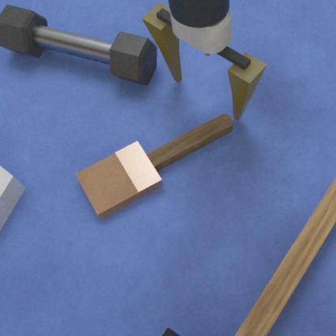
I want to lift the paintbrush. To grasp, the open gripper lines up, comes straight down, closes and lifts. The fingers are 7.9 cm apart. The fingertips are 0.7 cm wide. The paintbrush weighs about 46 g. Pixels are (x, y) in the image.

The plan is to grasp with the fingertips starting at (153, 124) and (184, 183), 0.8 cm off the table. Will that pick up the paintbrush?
Yes.
